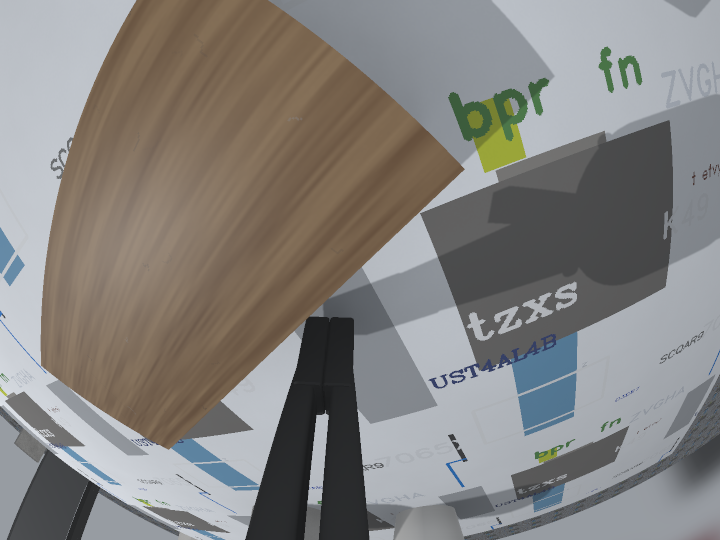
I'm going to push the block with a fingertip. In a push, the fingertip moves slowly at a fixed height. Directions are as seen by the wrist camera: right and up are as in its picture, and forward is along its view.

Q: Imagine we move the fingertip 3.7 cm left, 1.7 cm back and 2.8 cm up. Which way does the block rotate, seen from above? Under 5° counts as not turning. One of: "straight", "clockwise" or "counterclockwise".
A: straight

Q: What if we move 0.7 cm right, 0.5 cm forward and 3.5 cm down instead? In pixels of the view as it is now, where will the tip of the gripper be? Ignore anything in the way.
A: [351, 419]

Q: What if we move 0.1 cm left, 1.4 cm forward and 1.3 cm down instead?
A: [332, 359]

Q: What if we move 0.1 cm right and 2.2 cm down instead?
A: [334, 391]
